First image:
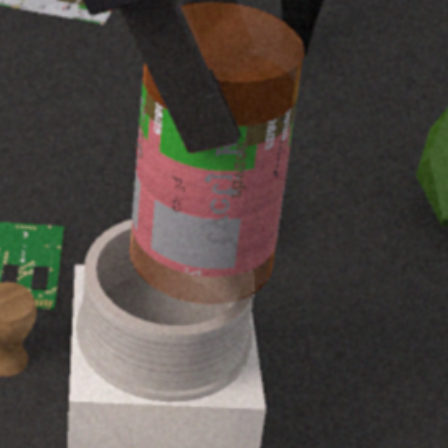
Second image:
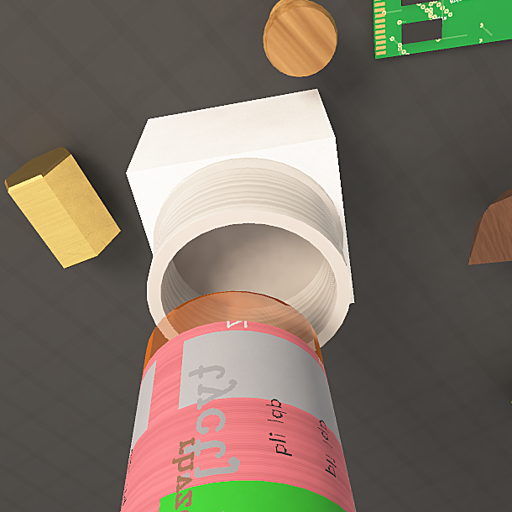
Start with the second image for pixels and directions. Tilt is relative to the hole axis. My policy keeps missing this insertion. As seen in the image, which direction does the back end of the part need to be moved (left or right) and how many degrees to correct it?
Left, 2.2 degrees
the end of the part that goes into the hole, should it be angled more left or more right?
right
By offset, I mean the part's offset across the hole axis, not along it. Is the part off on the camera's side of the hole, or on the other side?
the other side
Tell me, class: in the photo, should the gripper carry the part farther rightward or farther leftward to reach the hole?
It should carry it farther rightward.
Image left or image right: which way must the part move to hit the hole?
Image right
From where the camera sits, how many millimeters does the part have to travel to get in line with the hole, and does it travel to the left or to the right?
4.6 mm, to the right
